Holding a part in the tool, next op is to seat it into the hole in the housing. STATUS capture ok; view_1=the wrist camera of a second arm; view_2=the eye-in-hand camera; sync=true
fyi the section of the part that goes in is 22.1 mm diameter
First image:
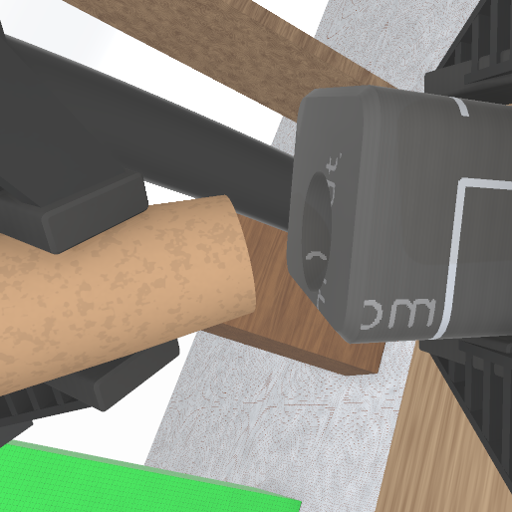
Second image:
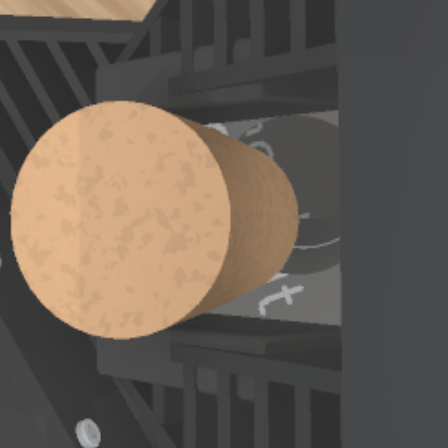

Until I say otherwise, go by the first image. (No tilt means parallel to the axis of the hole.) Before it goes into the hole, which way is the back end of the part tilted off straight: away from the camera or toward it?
The back end is tilted 2° toward the camera.
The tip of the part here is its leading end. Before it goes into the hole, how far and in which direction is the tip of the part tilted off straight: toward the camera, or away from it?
2° away from the camera
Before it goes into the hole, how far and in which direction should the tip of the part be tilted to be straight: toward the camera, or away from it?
2° toward the camera
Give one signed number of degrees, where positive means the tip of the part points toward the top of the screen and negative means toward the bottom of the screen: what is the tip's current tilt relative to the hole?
15
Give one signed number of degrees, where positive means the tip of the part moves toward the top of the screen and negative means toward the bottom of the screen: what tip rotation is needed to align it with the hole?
-15
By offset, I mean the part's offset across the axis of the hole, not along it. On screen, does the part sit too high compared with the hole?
No
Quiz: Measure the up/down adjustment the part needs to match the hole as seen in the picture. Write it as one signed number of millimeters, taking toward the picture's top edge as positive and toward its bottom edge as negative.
+4 mm
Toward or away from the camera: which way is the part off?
Toward the camera
